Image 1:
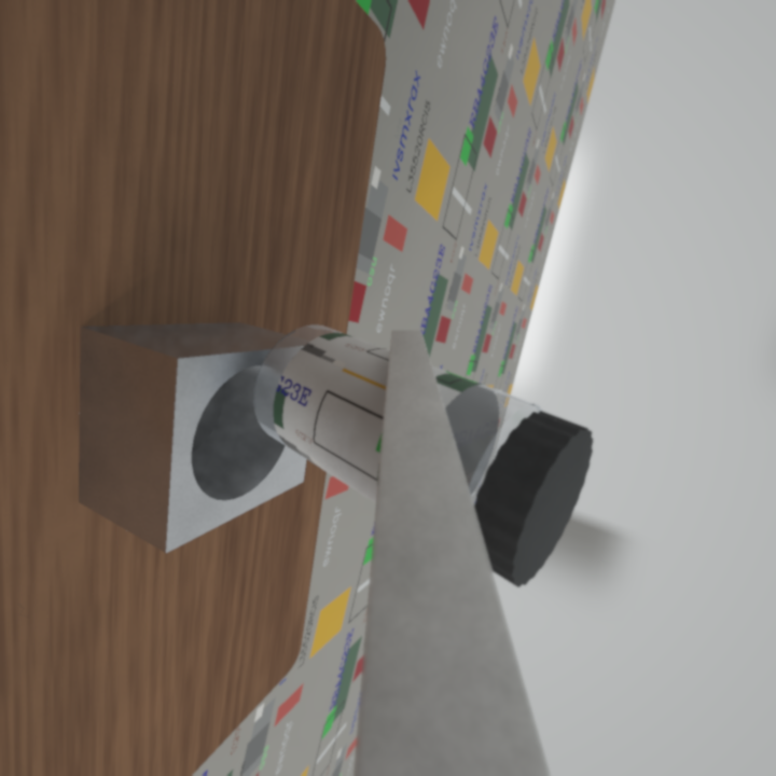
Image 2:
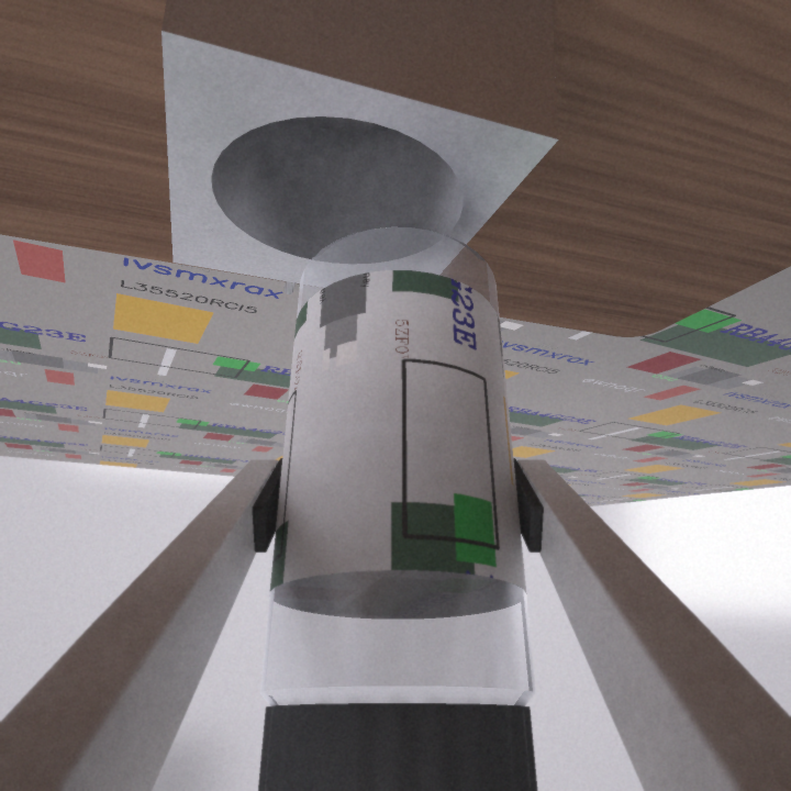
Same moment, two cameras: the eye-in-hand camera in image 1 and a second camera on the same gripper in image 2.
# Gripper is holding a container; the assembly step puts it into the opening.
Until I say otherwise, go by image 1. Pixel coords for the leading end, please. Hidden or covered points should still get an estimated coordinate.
(302, 382)
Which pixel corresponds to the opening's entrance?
(248, 433)
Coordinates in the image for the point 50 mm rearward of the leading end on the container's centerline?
(407, 434)
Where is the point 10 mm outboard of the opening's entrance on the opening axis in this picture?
(270, 441)
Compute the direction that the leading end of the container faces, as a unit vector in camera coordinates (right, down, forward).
[-0.75, -0.32, 0.58]
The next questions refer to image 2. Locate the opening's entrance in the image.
(339, 204)
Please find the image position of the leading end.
(397, 291)
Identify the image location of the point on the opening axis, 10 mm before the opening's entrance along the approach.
(336, 249)
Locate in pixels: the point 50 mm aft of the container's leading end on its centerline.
(397, 498)
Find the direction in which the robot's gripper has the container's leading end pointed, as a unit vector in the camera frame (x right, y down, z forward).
[0.00, -0.88, 0.47]
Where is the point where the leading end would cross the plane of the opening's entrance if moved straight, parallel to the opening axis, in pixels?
(398, 260)
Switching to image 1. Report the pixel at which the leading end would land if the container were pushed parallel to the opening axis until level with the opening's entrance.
(285, 377)
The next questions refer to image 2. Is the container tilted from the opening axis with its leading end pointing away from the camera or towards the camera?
Away
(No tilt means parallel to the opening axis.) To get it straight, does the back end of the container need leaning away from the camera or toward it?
Away from the camera
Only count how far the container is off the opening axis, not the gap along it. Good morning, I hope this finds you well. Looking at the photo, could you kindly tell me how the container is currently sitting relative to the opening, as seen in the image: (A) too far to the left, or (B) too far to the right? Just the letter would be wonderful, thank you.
B
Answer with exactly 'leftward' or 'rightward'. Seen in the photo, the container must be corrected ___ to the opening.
leftward
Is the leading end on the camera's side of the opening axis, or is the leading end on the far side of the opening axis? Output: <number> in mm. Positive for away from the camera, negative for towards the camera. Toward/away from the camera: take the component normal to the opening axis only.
21.3
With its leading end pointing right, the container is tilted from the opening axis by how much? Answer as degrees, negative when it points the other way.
-1
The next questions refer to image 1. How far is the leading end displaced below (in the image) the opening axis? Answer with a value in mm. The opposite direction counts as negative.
-23.5
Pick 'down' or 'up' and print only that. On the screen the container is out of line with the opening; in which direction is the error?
up
